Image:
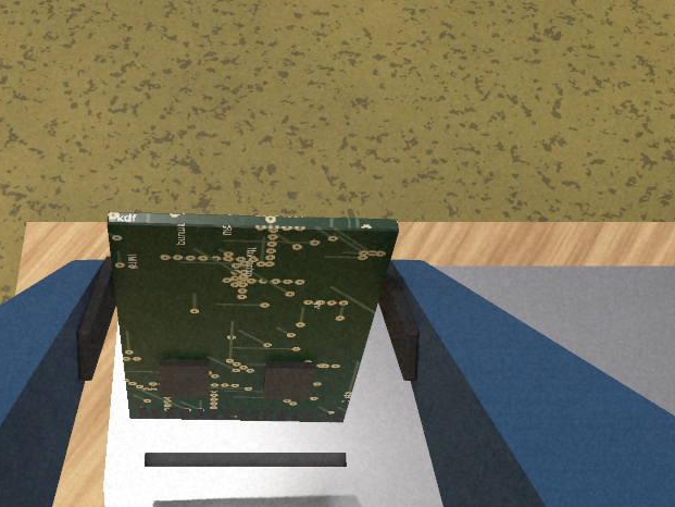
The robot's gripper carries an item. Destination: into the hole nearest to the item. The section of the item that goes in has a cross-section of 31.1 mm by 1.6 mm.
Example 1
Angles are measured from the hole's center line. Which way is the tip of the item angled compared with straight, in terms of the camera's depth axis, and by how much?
Away from the camera, 2.0°

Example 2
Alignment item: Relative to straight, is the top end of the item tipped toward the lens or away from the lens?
The top end is tipped 2.0° toward the lens.

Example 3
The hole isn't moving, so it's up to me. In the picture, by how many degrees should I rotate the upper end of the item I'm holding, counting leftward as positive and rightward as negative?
2.5°

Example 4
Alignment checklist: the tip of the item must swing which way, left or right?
right

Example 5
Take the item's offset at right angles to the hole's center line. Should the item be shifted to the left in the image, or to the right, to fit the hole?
It should be shifted to the right.

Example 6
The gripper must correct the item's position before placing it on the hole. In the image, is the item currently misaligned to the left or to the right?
To the left
